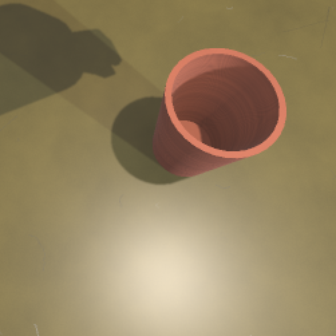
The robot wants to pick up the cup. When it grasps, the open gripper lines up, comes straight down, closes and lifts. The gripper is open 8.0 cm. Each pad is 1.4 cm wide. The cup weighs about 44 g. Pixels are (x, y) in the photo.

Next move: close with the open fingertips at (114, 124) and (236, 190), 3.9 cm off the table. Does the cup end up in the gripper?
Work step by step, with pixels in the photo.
Way in: clear.
The fingers overlap it by 4.1 cm from their tips.
They meet a corner or a slope.
That's too steep for friction to hold.
Answer: No
